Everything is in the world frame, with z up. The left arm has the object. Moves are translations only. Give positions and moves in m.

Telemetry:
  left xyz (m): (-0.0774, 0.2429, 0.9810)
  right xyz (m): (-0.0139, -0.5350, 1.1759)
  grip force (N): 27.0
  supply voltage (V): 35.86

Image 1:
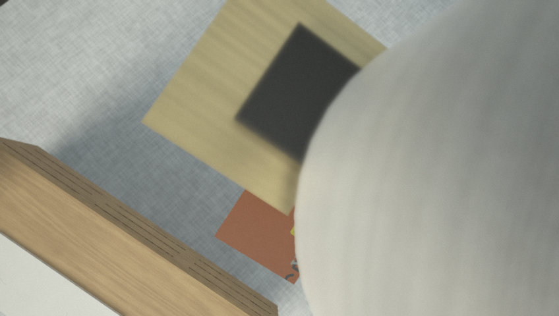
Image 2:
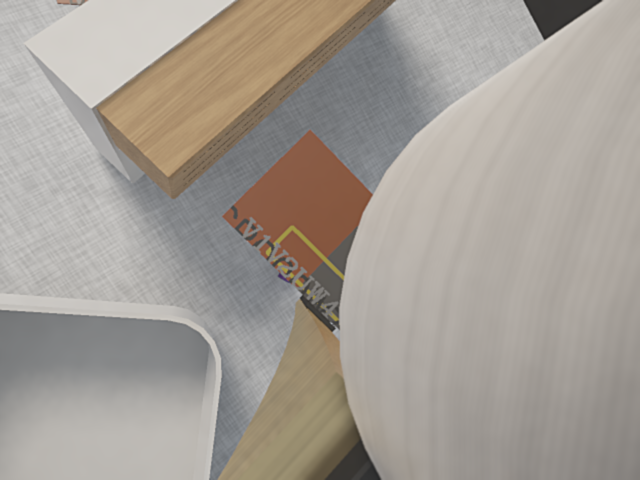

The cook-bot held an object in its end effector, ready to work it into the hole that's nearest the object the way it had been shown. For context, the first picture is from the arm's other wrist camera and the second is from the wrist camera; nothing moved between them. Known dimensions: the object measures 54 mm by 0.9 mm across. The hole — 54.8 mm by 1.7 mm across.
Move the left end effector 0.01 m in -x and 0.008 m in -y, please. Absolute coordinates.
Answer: (-0.0874, 0.2349, 0.9810)
